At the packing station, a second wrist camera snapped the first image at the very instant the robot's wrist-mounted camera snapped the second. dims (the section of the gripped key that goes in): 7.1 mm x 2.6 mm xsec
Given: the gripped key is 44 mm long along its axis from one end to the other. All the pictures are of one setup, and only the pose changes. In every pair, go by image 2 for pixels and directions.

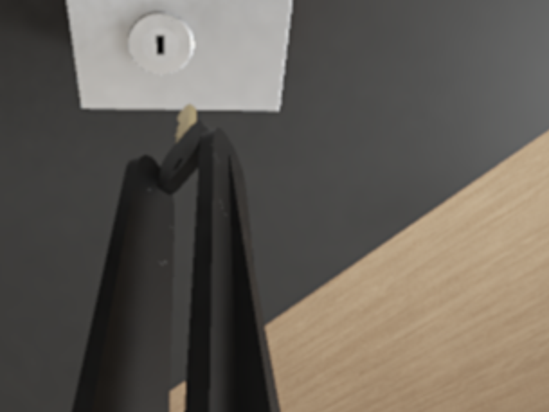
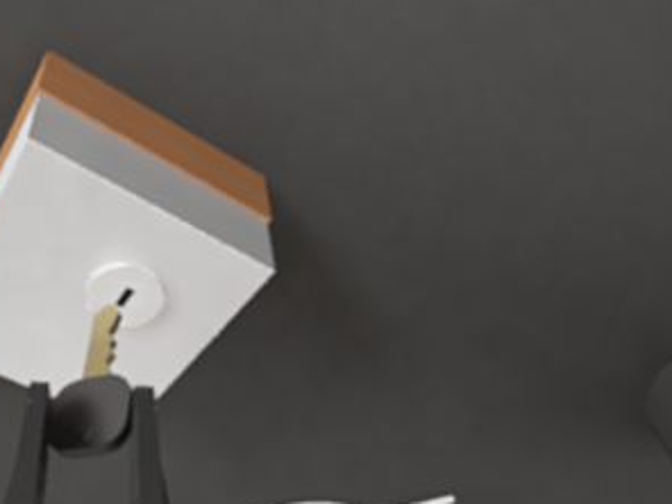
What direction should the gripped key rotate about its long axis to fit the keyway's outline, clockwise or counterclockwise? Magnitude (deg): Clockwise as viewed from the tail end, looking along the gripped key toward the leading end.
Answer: Counterclockwise, 37°
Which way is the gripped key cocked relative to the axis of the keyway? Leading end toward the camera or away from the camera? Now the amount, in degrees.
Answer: Toward, 8°
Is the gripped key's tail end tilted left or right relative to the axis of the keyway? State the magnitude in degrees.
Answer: Left, 4°
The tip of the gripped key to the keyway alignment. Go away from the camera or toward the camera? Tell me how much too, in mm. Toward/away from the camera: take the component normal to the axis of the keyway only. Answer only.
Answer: Away, 15.1 mm
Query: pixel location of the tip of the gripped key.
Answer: (110, 308)
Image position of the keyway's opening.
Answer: (124, 297)
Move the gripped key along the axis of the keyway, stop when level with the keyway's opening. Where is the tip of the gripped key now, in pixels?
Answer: (115, 252)

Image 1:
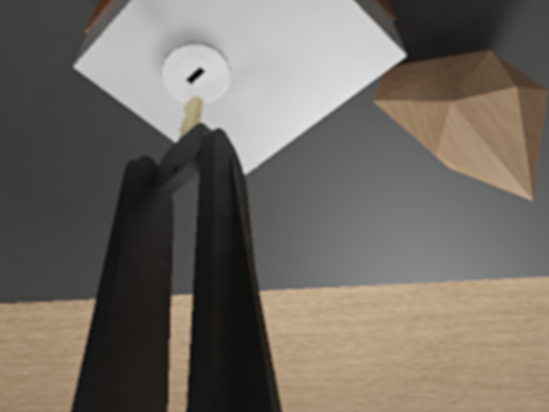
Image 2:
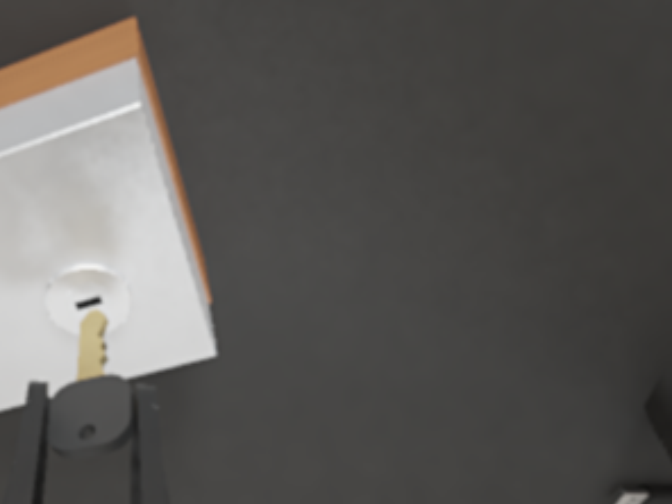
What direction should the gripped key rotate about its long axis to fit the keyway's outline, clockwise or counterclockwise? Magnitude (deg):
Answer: 0°
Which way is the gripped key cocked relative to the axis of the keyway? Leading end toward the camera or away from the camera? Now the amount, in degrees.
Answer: Toward, 5°
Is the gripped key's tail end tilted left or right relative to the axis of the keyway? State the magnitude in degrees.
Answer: Left, 2°
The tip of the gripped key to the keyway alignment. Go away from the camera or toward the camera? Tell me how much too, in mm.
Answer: Away, 3.6 mm
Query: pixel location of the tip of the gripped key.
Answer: (95, 313)
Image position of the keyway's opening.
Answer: (88, 303)
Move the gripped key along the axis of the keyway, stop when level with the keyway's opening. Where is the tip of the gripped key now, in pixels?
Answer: (95, 292)

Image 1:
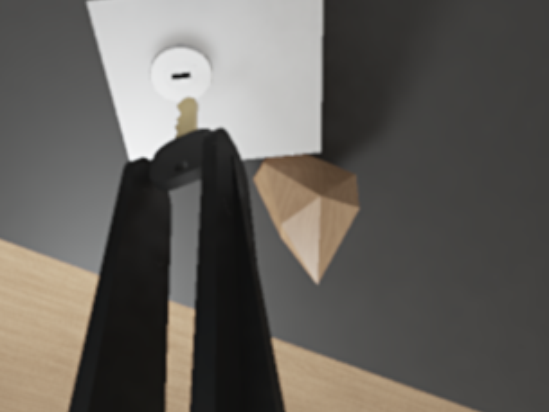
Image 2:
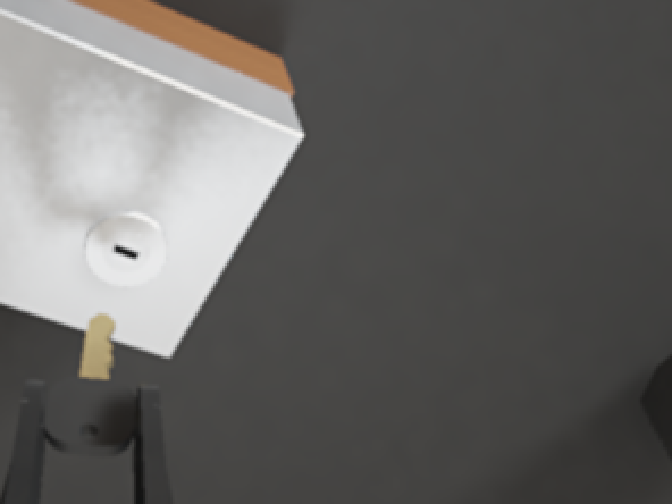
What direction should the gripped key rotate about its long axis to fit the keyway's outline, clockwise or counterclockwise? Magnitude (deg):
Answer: Clockwise, 19°
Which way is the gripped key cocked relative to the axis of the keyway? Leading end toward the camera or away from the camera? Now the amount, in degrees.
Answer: Toward, 4°
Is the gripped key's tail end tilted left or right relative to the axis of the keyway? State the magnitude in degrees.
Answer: Left, 2°
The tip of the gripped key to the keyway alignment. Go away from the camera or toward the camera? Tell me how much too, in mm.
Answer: Toward, 3.7 mm
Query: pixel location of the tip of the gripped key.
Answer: (103, 316)
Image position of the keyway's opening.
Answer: (126, 252)
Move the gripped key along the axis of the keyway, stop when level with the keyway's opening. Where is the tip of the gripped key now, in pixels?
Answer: (107, 262)

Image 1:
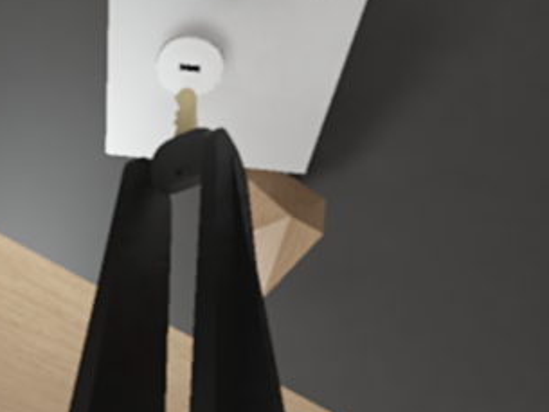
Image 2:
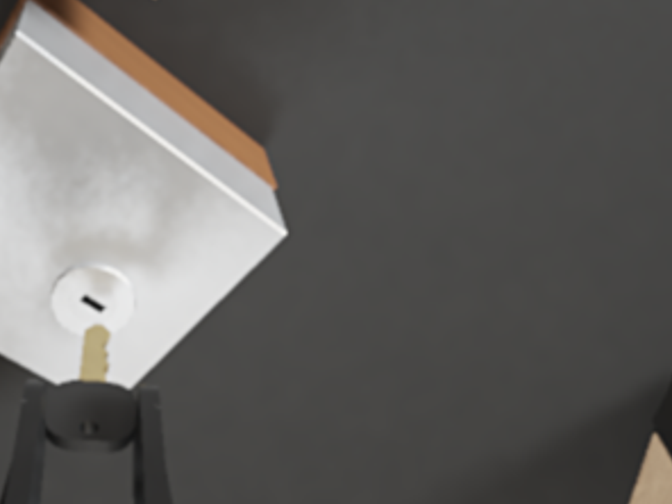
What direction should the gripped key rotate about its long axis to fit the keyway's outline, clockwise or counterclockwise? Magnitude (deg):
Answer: Clockwise, 33°
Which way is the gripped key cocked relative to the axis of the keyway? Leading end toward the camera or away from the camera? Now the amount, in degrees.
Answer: Away, 1°
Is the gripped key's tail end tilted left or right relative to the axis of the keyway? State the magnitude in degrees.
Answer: Left, 2°
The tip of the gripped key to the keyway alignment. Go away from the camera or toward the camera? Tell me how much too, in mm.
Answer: Away, 0.6 mm
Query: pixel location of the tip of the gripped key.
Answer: (98, 327)
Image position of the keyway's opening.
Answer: (93, 303)
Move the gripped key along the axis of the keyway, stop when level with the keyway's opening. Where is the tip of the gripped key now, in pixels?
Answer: (99, 302)
